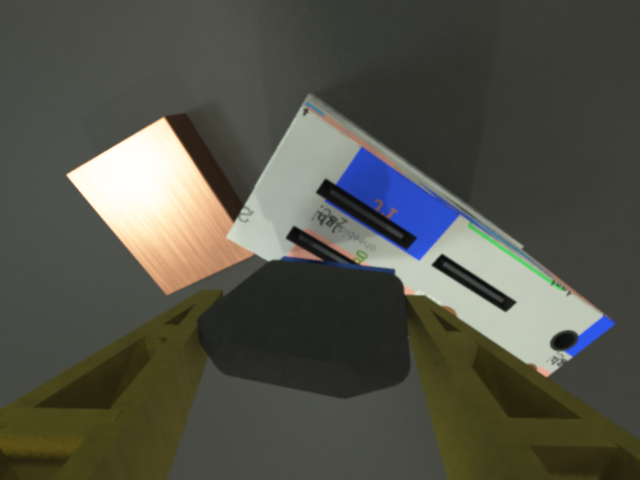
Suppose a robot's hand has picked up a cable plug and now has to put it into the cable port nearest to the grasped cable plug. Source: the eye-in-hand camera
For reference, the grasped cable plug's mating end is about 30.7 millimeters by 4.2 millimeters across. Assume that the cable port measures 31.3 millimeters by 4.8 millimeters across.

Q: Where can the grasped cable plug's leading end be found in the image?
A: [337, 269]
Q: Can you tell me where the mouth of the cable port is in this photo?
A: [335, 258]
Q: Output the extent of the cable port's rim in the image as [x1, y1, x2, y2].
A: [284, 225, 383, 289]
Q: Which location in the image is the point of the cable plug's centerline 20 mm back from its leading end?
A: [321, 298]
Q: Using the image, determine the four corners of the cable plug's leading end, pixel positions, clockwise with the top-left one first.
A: [283, 255], [395, 268], [393, 283], [283, 269]
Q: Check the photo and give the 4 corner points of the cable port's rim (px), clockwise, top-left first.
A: [293, 225], [383, 278], [373, 289], [284, 238]
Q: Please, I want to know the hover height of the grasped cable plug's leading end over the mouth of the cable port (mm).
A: 6.4
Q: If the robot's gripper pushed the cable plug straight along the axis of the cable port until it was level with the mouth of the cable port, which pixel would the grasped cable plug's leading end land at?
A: [336, 258]
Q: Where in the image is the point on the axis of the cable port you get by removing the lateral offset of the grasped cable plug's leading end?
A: [336, 269]
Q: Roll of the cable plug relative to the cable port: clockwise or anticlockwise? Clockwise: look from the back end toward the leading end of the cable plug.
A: anticlockwise
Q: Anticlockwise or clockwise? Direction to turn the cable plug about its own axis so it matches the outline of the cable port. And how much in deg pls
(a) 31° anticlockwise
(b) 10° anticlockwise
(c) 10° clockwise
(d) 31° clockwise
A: d
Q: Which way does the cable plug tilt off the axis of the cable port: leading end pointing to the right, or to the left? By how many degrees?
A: 11° right
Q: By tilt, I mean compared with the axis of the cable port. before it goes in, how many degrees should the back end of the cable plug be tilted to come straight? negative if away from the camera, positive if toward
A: -12°
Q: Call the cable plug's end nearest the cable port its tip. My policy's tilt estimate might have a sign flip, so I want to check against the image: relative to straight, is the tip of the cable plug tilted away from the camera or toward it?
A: The tip is tilted away from the camera.
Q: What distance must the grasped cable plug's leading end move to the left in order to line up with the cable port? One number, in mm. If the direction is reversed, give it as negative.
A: 0.1
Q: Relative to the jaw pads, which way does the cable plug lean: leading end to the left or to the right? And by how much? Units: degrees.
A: 13° right
